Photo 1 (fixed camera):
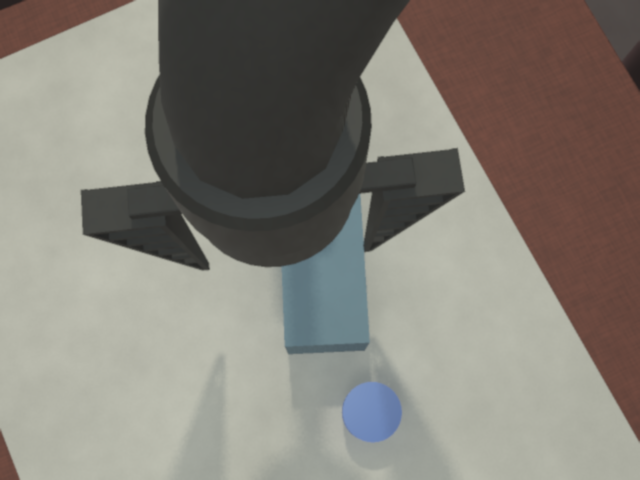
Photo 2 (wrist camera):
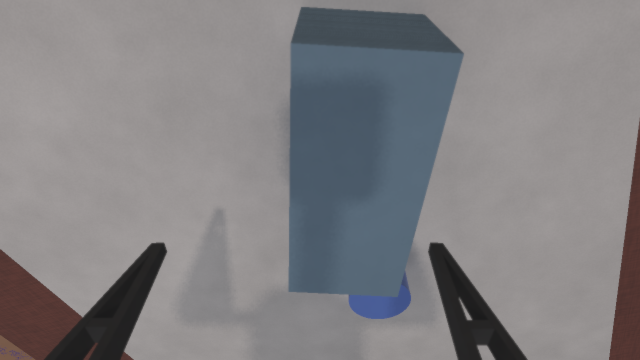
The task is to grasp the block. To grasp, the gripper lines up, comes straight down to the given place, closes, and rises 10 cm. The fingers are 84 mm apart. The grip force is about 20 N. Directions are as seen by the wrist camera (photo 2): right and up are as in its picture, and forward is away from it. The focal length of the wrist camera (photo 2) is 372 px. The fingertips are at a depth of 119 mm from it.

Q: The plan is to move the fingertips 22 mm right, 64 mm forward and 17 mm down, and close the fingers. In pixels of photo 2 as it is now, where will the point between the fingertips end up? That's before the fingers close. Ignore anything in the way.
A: (349, 259)

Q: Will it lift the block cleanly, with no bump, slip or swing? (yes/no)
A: no
